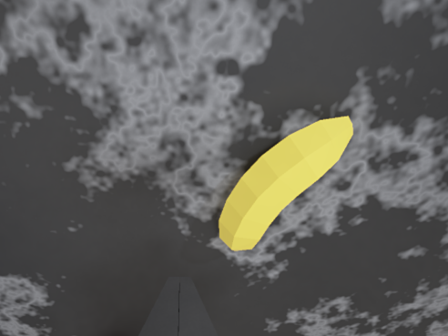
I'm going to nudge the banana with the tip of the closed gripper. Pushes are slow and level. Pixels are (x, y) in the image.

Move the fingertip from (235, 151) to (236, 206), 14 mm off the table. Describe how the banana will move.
It slides, and turns counterclockwise by about 15° (seen from above).
